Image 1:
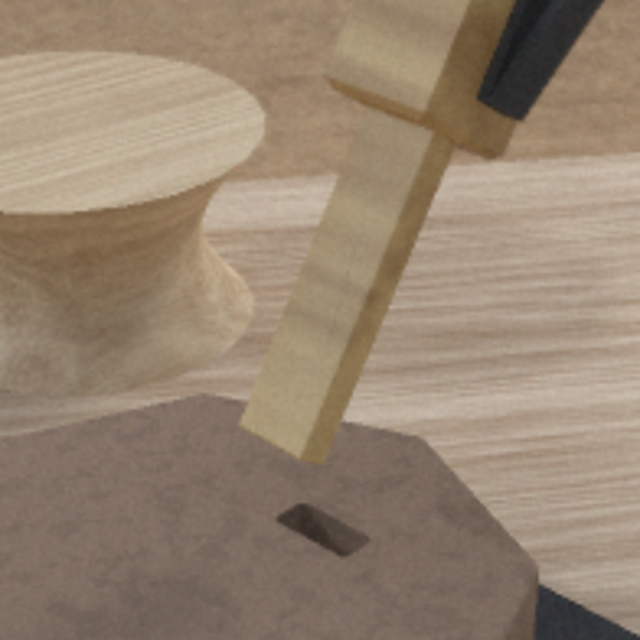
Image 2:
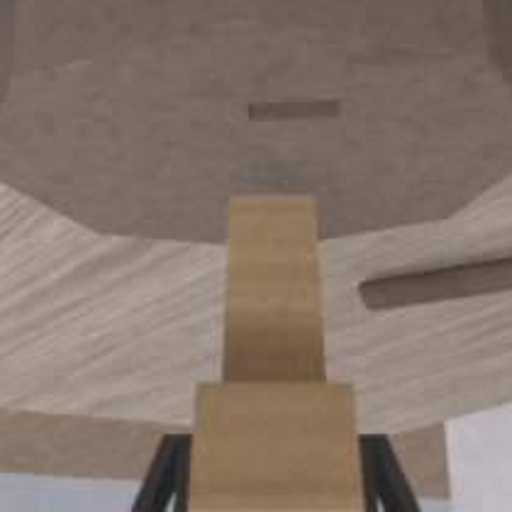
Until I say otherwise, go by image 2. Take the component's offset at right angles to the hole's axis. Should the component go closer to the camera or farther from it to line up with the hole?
Closer
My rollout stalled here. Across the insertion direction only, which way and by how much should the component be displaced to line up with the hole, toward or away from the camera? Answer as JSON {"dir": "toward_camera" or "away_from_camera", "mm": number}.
{"dir": "toward_camera", "mm": 4}
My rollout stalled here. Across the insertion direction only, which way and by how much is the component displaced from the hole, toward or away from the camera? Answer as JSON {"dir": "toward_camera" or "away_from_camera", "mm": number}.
{"dir": "away_from_camera", "mm": 4}
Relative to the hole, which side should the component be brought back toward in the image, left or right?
Right
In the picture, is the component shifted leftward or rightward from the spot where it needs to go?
It's shifted leftward.
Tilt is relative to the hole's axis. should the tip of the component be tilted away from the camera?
no
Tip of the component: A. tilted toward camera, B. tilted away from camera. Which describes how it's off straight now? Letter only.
B
